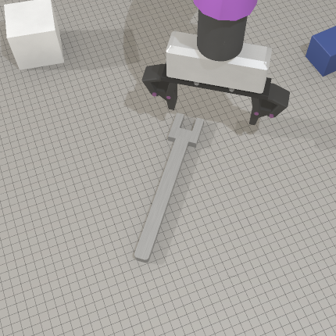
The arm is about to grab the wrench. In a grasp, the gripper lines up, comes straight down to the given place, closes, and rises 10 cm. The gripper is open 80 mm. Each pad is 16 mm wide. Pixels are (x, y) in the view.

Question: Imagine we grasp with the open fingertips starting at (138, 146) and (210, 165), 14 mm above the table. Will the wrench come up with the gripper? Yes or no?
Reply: No
